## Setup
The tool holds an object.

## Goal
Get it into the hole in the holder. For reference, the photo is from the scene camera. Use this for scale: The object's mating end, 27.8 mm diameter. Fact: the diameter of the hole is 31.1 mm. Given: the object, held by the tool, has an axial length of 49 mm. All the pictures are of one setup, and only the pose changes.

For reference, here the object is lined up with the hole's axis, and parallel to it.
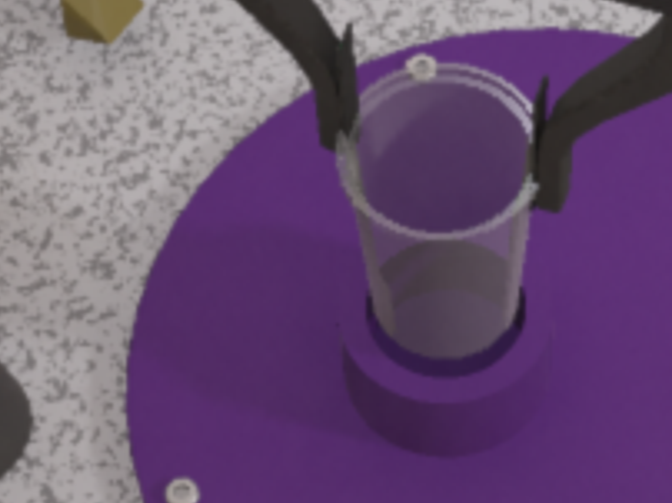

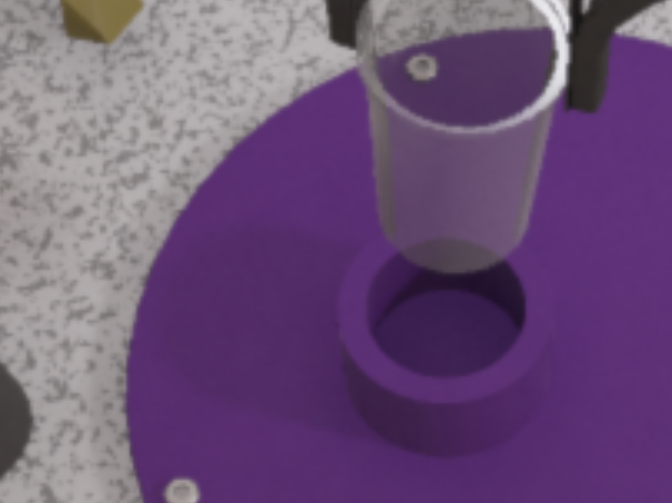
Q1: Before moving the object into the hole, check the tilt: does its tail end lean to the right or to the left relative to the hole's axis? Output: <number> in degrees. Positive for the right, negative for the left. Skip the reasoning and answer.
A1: +3
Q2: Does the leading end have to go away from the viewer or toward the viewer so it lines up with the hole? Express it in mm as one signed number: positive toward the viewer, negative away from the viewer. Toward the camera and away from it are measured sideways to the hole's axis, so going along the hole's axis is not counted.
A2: +5.7
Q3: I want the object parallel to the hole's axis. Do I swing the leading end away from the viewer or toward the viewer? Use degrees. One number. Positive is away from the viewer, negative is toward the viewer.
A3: +1
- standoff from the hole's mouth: 25.7 mm

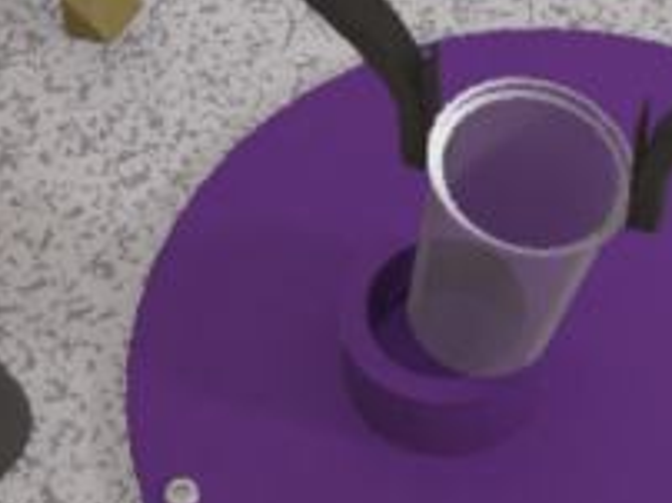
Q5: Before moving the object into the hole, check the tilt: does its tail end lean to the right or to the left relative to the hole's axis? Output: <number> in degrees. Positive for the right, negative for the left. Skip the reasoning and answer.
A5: +11
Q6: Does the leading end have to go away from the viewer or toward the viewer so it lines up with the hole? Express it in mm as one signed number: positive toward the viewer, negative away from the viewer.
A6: -5.0
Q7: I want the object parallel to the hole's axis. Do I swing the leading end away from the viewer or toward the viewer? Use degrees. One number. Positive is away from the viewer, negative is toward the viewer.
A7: +1
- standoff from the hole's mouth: 6.3 mm

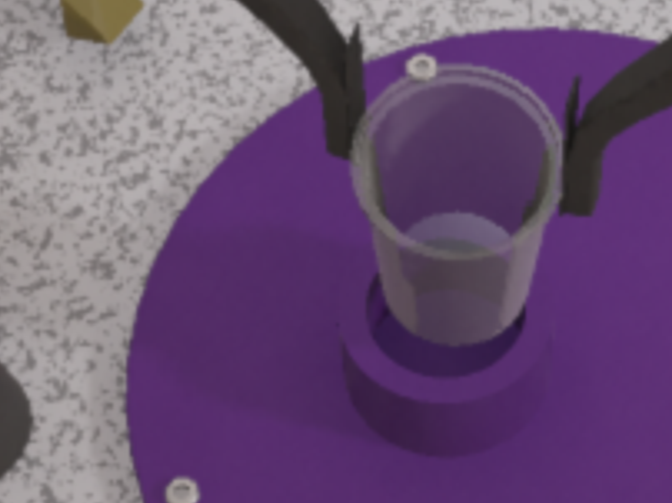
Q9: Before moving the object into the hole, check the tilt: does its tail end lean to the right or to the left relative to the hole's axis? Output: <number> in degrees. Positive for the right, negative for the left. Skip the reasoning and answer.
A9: +1
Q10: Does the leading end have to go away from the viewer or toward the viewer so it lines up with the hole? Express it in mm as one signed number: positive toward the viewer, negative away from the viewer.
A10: -0.3
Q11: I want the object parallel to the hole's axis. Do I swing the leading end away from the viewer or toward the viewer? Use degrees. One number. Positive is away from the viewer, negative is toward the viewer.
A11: -8
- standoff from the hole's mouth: 11.6 mm

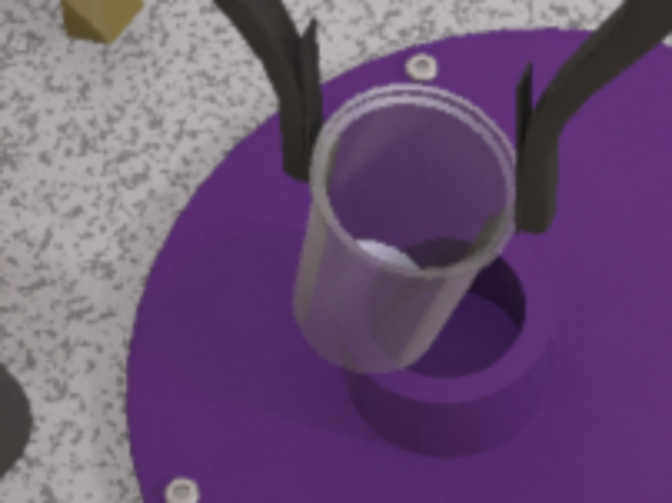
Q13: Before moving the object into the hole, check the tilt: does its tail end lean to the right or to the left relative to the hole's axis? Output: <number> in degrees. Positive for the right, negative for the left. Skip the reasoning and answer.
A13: +13
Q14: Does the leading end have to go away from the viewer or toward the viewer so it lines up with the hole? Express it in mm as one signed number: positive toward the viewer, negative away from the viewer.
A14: -6.6
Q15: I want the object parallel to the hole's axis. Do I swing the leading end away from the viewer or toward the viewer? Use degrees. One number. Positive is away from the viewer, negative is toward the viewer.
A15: -5
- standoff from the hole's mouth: 13.6 mm

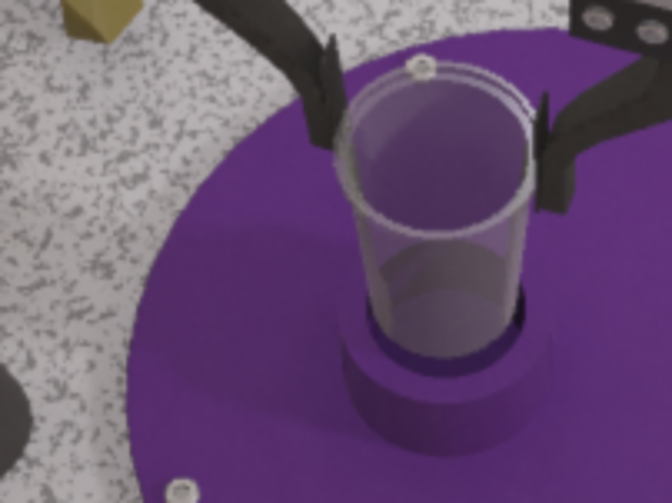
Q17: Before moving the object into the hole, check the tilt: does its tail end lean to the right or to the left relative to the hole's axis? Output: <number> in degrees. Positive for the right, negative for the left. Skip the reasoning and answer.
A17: 0
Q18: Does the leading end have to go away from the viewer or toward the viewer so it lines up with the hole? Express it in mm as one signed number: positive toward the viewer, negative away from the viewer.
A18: 0.0
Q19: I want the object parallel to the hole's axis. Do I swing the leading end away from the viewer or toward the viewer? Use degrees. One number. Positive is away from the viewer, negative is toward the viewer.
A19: 0
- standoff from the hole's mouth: 5.1 mm
